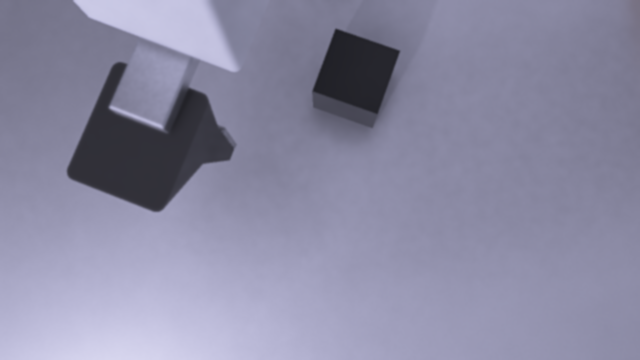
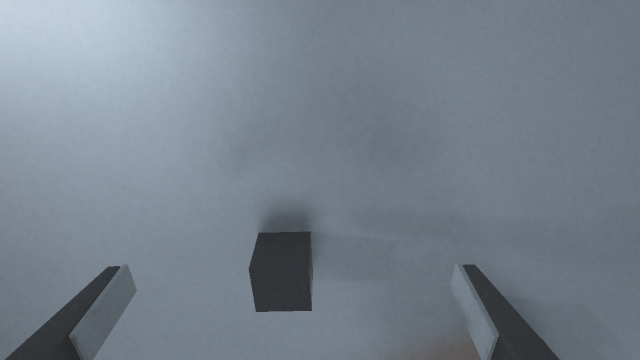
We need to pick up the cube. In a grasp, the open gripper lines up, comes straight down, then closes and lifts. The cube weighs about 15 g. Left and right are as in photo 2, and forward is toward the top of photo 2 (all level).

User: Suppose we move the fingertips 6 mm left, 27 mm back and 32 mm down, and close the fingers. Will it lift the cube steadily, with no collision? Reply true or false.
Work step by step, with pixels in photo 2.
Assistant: Open fingertips: (170, 271) and (403, 270)
Their height above the table: 18 mm
Way in: clear.
The fingers overlap it by 7 mm from their tips.
Width at the pads: 25 mm
Once gripped, the pads press on it head-on.
Weight: about 15 g
Center of mass: (284, 270), 5 mm horizontally from the middle of where it's gripped
The pads can hold that.
Answer: true

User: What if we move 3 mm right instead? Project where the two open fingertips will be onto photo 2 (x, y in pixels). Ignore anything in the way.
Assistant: (142, 277) and (461, 276)

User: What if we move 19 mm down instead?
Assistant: (157, 242) and (435, 240)

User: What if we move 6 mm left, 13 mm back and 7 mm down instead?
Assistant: (136, 290) and (423, 289)
